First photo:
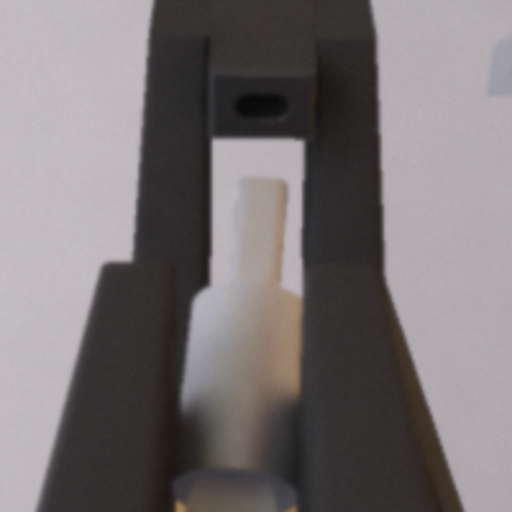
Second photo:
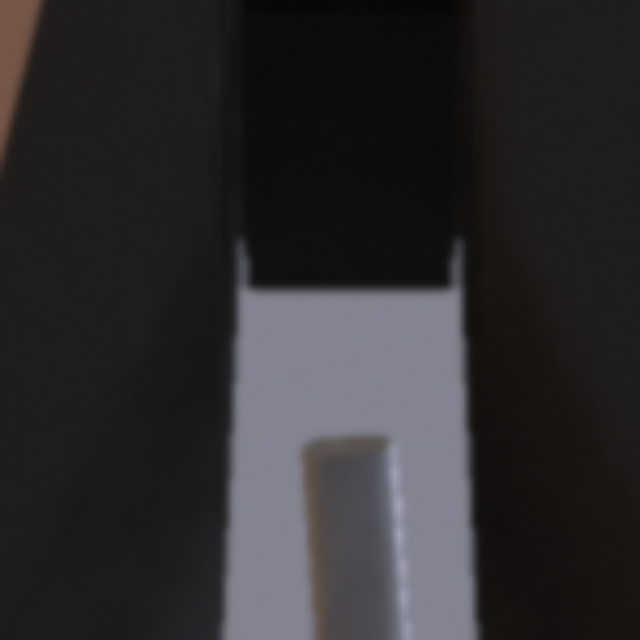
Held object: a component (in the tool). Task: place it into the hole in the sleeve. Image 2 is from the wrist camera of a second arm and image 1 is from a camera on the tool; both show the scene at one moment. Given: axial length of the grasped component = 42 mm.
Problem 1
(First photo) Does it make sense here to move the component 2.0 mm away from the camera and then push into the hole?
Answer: Not yet. That move goes the wrong way. Swing the component's back end 4° right and 15° toward the camera, pivoting on its tip. Move the component 2.0 mm toward the camera. Then slide it straight in.
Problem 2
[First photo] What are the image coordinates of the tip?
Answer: (263, 184)
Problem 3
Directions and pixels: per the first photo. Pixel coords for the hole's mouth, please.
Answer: (261, 107)
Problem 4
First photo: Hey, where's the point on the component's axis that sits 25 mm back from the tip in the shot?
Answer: (234, 484)
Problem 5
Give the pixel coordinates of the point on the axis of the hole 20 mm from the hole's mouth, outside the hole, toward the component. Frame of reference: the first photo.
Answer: (262, 261)
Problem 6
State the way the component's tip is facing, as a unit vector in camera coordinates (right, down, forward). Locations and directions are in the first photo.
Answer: [0.09, -0.71, 0.70]
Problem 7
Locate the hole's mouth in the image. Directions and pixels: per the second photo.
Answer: (349, 249)
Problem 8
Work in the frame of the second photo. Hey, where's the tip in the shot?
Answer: (347, 444)
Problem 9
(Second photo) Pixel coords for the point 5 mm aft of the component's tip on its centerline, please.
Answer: (356, 569)
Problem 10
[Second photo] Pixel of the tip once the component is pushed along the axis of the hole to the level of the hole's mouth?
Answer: (347, 282)
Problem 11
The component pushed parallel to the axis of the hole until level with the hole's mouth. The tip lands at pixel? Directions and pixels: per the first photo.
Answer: (262, 131)
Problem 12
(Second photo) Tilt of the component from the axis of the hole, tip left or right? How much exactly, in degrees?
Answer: left, 4°
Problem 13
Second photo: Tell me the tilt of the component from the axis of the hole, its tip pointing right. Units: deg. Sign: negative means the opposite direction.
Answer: -4
